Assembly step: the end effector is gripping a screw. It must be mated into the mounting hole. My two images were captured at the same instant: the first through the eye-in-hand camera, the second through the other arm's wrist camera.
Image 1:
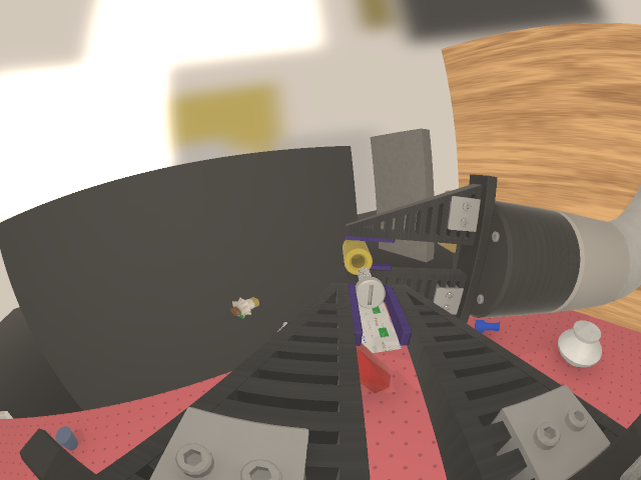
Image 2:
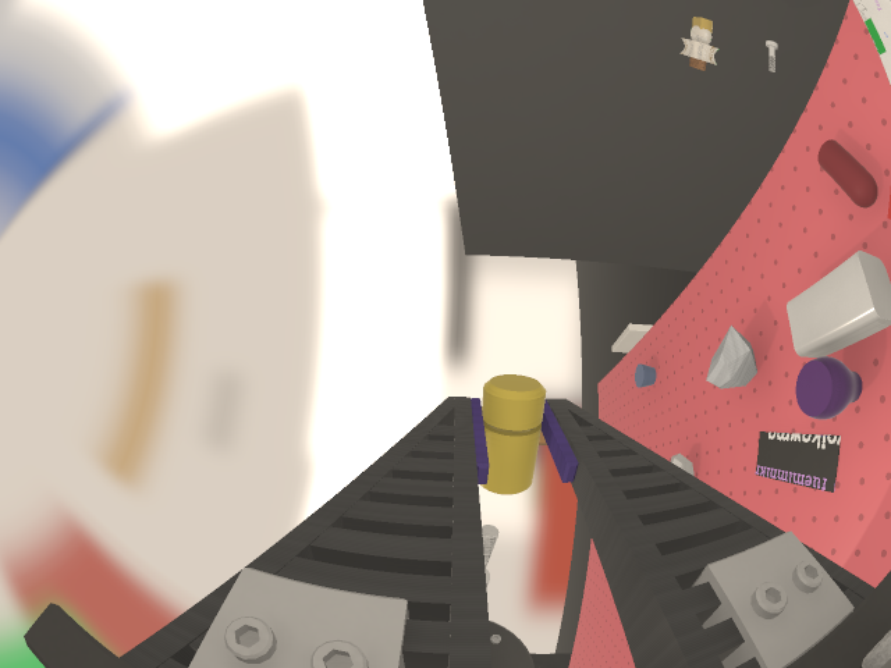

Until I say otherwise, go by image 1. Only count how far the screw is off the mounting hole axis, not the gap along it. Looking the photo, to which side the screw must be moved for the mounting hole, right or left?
Left
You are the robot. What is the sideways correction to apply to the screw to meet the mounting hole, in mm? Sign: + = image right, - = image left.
-0.9 mm
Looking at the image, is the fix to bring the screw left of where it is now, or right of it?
The fix is to bring it left.
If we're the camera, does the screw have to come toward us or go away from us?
away from us
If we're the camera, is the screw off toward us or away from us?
toward us
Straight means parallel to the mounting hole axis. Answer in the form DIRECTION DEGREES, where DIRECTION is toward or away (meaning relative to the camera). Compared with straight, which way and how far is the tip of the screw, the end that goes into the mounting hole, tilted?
away 7
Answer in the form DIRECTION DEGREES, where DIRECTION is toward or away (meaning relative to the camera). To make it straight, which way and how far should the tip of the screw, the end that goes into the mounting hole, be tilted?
toward 7
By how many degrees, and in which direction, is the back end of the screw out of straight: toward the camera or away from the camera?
7°, toward the camera
